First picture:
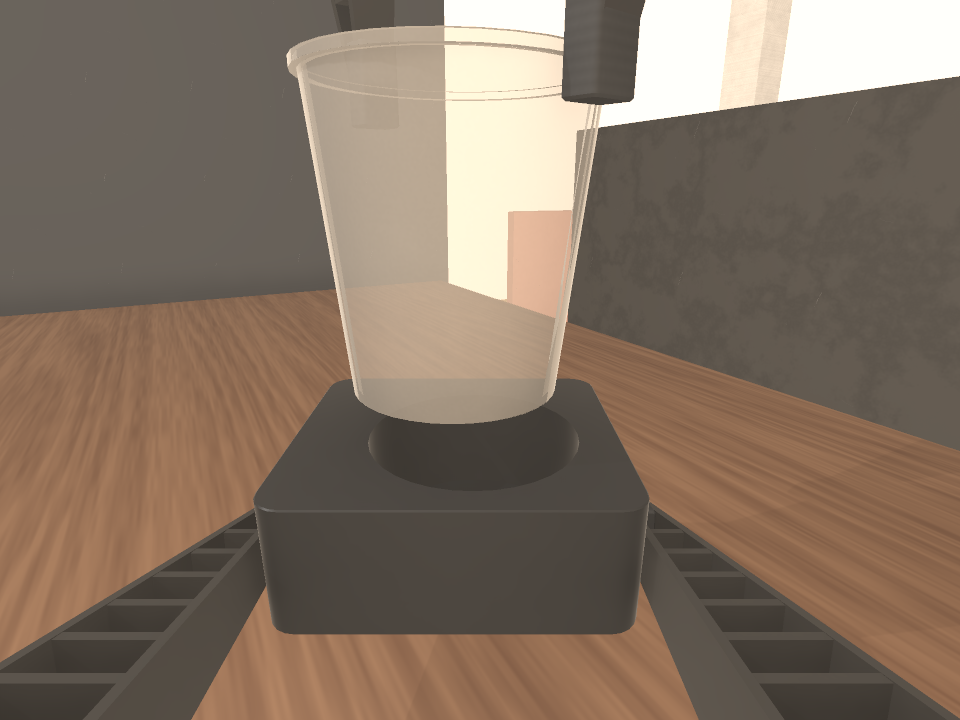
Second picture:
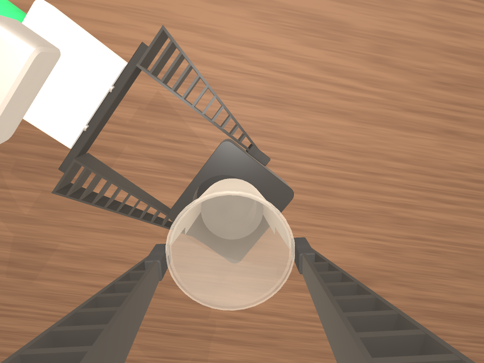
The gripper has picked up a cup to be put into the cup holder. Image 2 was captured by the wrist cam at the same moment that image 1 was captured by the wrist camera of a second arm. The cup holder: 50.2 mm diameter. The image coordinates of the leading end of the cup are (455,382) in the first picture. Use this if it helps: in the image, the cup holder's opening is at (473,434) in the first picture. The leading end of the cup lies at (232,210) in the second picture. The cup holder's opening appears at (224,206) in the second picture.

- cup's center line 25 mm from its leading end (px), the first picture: (454,280)
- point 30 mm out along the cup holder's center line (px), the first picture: (473,313)
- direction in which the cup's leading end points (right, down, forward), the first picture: [-0.01, 0.95, 0.31]
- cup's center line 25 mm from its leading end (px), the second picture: (231,222)
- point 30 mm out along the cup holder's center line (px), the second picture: (222,219)
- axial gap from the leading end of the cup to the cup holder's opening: 11.6 mm
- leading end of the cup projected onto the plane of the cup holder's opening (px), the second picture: (232,205)
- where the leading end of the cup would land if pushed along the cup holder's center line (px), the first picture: (455,426)
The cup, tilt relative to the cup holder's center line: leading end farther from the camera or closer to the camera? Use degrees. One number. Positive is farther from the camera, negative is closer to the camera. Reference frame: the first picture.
-1
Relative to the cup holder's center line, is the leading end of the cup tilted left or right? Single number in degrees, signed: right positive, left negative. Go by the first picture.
-1
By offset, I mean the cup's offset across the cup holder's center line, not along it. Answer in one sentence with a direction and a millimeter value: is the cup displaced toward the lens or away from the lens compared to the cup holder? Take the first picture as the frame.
It is displaced 4.6 mm away from the lens.
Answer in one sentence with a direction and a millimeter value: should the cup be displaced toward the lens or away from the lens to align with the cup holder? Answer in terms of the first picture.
It should be displaced 4.6 mm toward the lens.
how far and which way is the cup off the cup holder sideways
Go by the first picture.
4.4 mm left
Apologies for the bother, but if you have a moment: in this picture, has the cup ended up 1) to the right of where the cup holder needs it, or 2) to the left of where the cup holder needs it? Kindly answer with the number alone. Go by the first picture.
2
